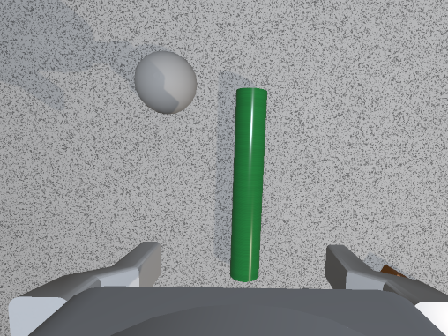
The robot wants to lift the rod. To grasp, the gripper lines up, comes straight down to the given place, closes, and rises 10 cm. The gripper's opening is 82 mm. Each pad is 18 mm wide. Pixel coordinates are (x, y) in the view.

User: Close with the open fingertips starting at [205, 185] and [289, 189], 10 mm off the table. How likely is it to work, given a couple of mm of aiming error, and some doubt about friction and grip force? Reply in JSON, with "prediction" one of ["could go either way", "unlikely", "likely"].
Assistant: {"prediction": "likely"}
